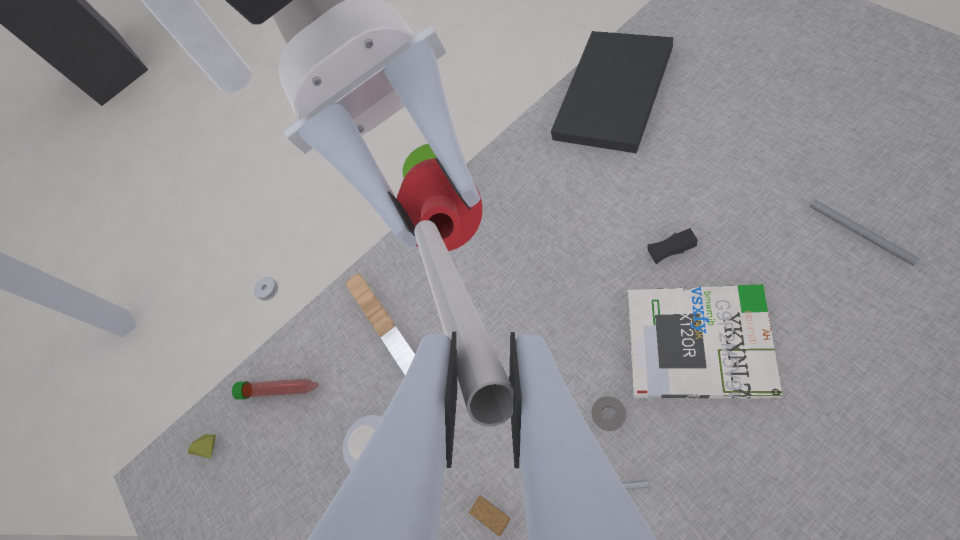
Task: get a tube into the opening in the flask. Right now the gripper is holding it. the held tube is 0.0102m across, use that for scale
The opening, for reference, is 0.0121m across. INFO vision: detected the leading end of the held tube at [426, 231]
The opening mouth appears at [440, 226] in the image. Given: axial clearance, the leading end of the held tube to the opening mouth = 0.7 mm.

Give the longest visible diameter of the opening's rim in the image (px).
27 px

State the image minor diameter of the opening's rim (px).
26 px

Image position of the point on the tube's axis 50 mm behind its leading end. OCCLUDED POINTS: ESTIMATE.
[438, 264]

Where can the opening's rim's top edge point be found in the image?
[440, 212]

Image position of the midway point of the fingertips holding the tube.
[483, 361]

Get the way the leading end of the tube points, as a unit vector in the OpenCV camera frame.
[-0.18, -0.30, 0.94]

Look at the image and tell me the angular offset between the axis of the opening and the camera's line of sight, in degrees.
12.2°

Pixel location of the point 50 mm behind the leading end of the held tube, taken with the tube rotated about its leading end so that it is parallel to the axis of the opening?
[424, 262]

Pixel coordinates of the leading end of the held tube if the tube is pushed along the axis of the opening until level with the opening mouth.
[426, 231]

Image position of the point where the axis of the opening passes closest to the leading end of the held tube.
[440, 226]

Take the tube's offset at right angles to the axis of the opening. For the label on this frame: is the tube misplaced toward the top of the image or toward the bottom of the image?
Bottom

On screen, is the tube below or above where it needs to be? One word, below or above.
below

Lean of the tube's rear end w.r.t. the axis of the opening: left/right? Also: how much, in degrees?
right, 5.7°

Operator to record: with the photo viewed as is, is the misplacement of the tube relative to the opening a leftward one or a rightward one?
Leftward

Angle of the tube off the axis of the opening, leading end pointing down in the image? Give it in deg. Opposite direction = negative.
-1.2
